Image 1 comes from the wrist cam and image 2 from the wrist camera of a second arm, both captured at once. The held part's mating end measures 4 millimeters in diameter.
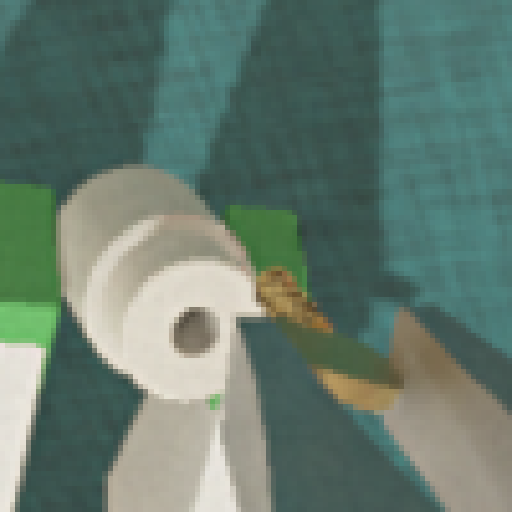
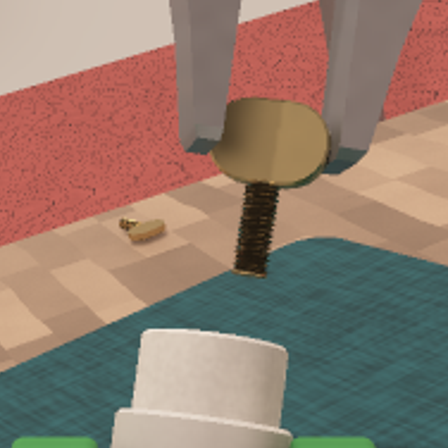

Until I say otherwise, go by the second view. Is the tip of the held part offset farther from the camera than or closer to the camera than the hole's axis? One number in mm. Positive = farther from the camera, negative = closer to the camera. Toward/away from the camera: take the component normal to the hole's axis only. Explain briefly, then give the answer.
The second view: leading end at (249, 275), hole at (215, 340)
The first view: leading end at (271, 287), hole at (196, 332)
Let g be the gap along the axis, d the offset away from the second view's camera, and s the offset to the right in the second view
s ≈ 2.6 mm
In the second view it looks 7.3 mm out along the axis: 0.99 g - 0.11 d = 7.3
In the first view it looks 7.8 mm across the axis (right is positive): 0.74 d + 0.67 s = 7.8
Solving: g = 8.3 mm, d = 8.2 mm
Final answer: 8.2
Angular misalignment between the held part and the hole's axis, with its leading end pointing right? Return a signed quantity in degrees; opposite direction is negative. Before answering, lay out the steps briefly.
Leading end at (249, 275)
10 mm back along its center line: (263, 183)
If it were straight, that would be at (260, 184)
The difference has a component of 2.3 px right
At about 9.4 px/mm, that's 2.3 / 9.4 = 0.2 mm
Its rear end leans asin(0.2 / 10) = 1° that way, so its leading end points left
Final answer: -1
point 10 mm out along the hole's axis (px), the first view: (230, 376)
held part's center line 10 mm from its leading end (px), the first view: (312, 339)
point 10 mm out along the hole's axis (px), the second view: (227, 242)
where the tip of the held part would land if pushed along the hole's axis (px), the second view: (239, 352)
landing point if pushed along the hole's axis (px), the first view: (241, 254)
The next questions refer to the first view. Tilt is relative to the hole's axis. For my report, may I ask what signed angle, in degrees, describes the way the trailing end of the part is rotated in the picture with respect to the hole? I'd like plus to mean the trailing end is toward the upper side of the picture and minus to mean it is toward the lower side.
-4°
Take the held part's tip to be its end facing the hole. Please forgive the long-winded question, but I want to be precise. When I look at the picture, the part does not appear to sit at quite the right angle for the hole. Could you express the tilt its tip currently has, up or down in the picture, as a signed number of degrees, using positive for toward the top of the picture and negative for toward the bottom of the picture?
+4°
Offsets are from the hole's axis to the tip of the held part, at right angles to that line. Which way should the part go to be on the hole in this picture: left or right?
left
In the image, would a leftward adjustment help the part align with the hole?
Yes
